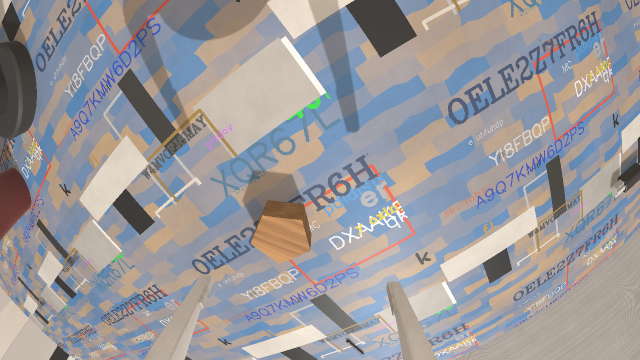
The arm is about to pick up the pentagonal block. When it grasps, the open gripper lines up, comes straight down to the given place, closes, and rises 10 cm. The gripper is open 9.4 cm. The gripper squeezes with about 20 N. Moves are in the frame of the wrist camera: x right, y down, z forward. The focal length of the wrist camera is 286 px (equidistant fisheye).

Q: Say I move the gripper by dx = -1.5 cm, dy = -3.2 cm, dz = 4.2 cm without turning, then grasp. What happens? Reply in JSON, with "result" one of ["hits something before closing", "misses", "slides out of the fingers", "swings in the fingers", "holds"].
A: {"result": "holds"}

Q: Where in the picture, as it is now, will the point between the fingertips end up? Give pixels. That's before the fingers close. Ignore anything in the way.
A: [279, 215]
